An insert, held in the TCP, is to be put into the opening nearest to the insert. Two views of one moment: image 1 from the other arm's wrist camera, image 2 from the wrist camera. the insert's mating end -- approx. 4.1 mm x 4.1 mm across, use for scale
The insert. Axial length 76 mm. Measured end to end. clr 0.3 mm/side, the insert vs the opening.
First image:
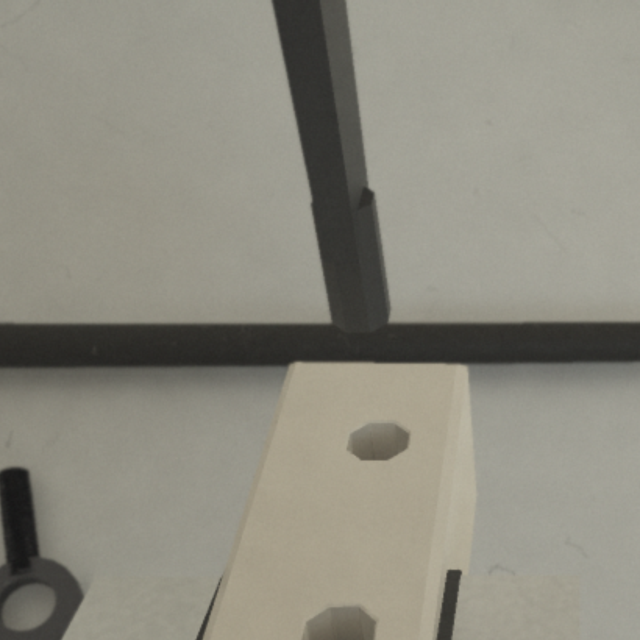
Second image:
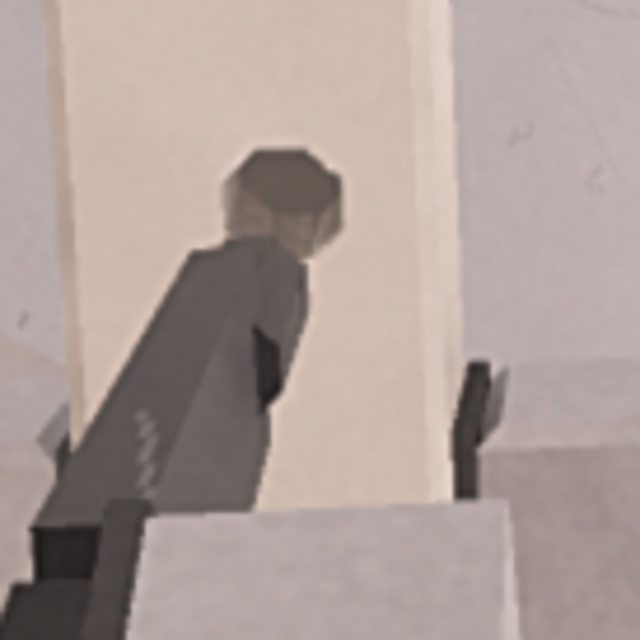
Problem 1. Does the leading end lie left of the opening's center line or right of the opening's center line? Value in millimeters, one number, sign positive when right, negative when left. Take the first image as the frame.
0.0
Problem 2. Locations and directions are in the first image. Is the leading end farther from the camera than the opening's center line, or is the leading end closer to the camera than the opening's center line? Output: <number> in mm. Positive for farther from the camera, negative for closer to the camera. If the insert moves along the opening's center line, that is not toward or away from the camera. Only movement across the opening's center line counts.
+0.2
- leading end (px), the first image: (362, 317)
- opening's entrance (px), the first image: (378, 439)
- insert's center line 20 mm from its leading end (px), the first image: (319, 53)
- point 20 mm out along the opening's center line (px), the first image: (347, 217)
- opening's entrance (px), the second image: (281, 205)
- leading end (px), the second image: (254, 287)
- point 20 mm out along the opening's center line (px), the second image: (231, 364)
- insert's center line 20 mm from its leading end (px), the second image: (182, 474)
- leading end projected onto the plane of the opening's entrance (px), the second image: (281, 201)
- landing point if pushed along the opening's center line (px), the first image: (378, 438)
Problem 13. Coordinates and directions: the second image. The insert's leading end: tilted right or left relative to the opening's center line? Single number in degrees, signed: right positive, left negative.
+1
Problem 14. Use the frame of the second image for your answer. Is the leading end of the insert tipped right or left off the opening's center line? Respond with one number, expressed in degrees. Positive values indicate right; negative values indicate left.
+1
